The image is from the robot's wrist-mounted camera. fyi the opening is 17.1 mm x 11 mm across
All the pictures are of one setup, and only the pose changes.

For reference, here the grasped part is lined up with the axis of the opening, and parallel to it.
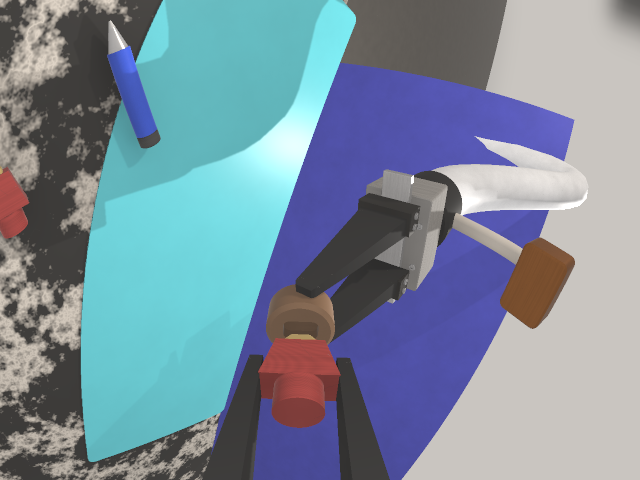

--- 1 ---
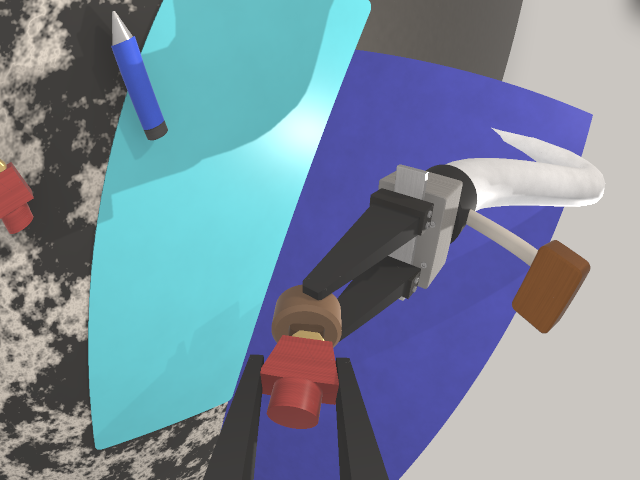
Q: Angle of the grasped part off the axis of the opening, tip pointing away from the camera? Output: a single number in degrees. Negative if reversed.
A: -7

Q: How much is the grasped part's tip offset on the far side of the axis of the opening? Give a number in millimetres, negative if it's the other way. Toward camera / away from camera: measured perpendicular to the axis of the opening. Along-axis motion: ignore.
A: -1

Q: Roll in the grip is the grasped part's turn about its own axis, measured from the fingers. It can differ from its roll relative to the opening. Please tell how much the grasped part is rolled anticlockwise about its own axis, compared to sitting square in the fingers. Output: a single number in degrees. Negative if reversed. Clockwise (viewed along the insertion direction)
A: 1

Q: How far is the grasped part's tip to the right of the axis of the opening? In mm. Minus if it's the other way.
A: 1

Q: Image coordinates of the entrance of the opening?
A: x=306, y=332

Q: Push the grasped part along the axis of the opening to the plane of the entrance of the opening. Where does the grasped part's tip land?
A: x=309, y=330

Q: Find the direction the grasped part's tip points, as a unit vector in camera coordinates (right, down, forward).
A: [0.13, -0.55, 0.83]

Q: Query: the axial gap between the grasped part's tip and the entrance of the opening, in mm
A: 4

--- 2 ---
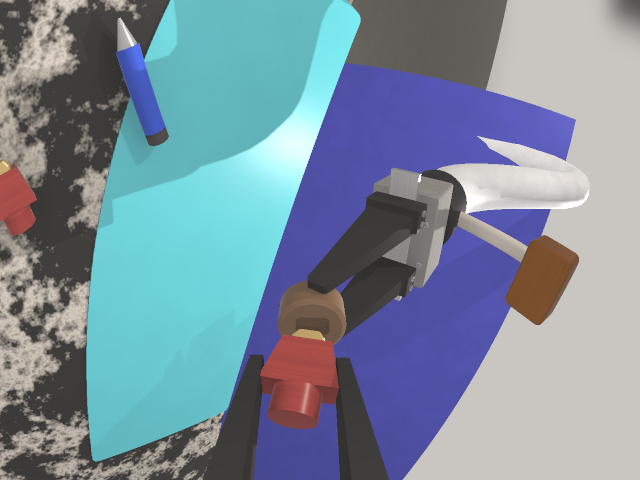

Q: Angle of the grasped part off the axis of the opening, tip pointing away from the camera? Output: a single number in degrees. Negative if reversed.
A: -13

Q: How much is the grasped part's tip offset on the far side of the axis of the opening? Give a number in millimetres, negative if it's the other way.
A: -3

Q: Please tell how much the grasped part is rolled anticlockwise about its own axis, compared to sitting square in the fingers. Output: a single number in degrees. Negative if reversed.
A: 1

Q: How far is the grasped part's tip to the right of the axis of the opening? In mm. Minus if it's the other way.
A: -1

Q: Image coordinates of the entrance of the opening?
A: x=312, y=326

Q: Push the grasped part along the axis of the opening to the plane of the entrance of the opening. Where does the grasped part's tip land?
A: x=309, y=321

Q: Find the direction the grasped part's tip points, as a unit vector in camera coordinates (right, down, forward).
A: [0.14, -0.61, 0.78]

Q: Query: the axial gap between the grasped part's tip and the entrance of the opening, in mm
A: 9

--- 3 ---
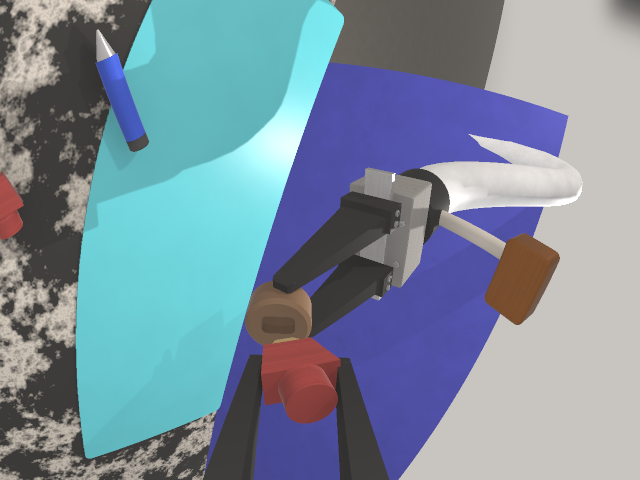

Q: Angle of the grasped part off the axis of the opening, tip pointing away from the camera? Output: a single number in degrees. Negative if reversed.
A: 11

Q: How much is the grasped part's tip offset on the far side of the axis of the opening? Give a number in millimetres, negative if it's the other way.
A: 1

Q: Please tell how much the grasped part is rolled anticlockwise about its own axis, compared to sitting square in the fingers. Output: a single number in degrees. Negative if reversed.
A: 3

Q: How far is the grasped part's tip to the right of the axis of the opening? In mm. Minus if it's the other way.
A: 4

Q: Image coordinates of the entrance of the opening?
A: x=278, y=325

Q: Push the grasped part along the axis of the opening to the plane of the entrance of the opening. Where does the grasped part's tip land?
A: x=286, y=327

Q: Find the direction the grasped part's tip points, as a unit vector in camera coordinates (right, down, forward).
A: [-0.32, -0.27, 0.91]

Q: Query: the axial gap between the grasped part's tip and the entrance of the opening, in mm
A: 12

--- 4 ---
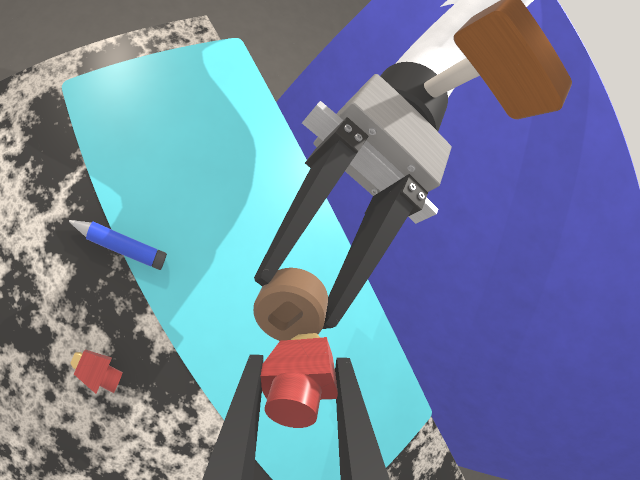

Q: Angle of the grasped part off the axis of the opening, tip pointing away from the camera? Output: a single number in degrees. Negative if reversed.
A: -3

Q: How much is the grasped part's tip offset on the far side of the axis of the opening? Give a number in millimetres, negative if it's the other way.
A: 7

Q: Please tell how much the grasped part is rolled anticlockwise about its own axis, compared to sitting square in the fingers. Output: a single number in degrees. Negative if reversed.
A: 17

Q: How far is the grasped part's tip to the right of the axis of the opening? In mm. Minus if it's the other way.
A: 13

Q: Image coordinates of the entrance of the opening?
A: x=285, y=316

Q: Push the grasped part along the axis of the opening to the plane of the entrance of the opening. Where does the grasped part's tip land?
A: x=309, y=335

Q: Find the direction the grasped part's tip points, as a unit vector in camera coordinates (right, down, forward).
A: [0.13, -0.45, 0.88]

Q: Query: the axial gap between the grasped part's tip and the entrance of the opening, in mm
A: 2
